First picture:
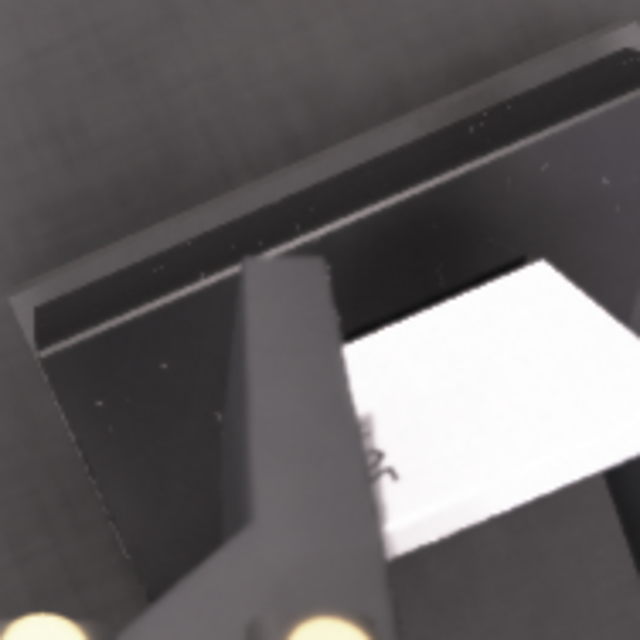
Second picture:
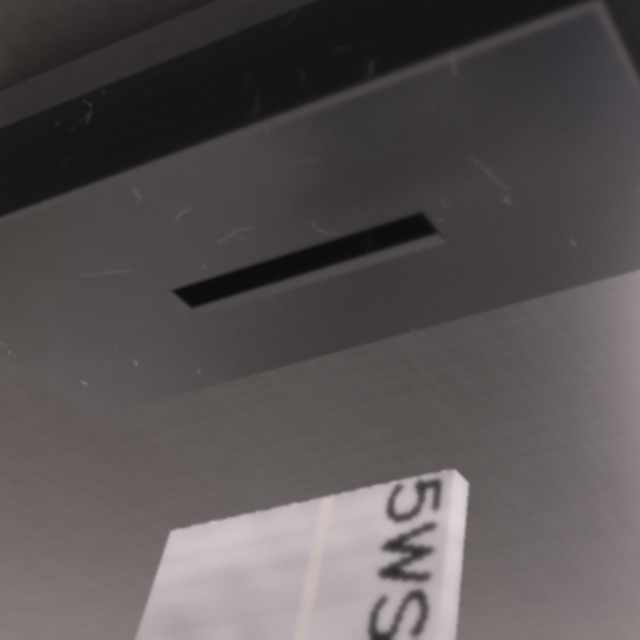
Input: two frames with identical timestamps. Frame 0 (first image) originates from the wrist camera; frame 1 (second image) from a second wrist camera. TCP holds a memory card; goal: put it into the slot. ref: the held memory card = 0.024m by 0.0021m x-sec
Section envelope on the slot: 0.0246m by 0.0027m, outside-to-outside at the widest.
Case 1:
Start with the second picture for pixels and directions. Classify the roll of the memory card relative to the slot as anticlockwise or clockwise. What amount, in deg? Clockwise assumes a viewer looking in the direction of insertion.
0°
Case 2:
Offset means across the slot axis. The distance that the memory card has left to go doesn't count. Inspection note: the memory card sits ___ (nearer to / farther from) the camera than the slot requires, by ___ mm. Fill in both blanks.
Farther from, 3.6 mm
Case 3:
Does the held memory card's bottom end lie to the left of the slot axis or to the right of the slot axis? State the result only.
right
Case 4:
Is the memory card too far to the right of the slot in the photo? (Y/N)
Y
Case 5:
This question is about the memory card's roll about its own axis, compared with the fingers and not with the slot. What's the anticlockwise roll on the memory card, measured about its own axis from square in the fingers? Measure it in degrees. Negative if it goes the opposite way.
+25
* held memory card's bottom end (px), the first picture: (411,330)
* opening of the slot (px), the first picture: (409,327)
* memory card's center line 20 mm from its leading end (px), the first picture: (478,416)
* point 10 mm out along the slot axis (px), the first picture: (437,362)
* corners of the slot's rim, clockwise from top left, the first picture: (281,367), (527,260), (539,287), (293,394)
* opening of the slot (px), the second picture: (297,269)
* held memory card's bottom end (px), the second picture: (313,505)
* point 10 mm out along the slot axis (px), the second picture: (268,373)
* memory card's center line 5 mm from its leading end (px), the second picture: (298,576)
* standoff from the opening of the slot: 17.7 mm
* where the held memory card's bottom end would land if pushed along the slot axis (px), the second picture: (355,307)
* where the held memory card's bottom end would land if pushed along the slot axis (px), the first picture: (366,273)
